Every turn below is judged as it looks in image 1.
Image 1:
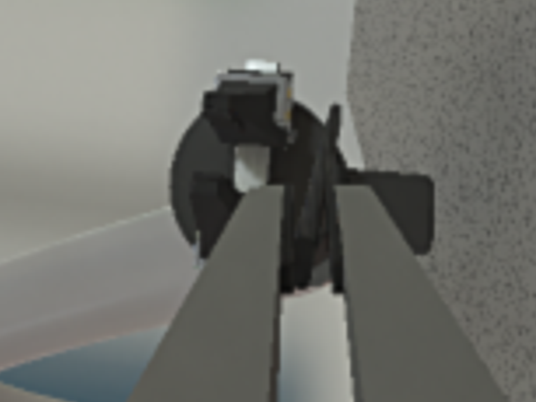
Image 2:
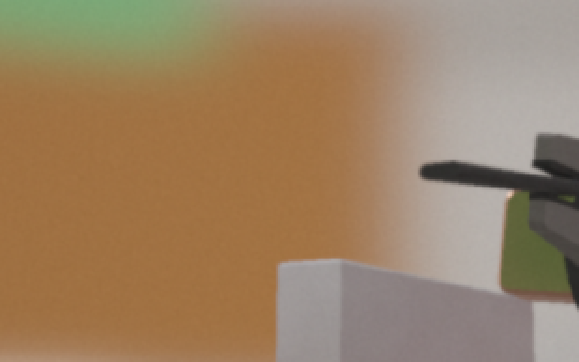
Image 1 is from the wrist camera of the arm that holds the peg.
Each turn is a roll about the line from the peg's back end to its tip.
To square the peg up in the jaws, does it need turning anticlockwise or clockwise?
Anticlockwise

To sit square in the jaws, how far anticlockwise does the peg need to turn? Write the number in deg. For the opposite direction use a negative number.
7
